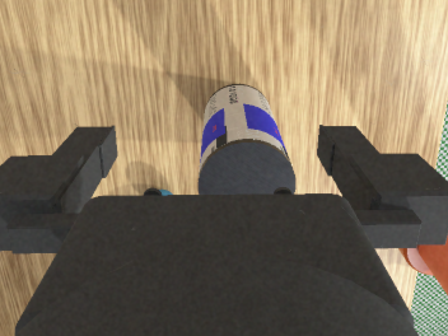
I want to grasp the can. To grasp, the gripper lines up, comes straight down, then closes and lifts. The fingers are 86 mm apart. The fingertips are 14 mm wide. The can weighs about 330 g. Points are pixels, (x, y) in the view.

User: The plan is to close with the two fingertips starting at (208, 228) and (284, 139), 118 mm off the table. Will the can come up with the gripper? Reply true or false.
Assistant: true
